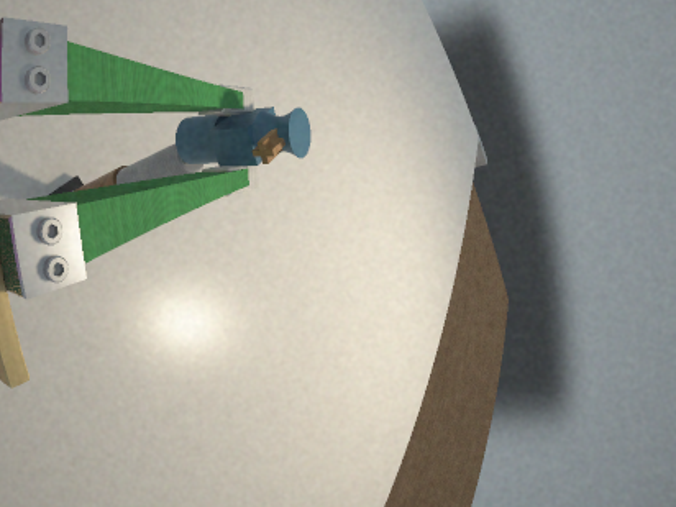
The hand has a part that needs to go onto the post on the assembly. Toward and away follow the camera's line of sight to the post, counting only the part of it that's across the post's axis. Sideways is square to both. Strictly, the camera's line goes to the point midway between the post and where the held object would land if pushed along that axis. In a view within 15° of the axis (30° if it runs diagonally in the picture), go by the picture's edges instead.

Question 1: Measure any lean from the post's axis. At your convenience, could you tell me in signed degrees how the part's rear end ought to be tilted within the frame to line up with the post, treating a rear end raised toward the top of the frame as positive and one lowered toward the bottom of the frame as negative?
+15°
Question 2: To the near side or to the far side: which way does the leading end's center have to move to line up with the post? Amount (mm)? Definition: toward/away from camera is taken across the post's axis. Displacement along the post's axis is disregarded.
far side, 0.6 mm
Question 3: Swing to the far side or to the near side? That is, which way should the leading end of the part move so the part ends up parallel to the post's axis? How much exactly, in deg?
far side, 6°
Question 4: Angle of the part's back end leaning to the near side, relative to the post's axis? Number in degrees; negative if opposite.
-6
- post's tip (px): [192, 154]
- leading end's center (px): [190, 140]
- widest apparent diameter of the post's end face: 31 px
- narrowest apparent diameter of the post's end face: 23 px
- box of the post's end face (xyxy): [180, 139, 204, 170]
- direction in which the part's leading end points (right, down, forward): [-0.88, 0.02, 0.47]
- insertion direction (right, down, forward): [-0.76, 0.23, 0.60]
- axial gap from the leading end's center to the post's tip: 2.9 mm
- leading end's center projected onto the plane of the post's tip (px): [186, 142]
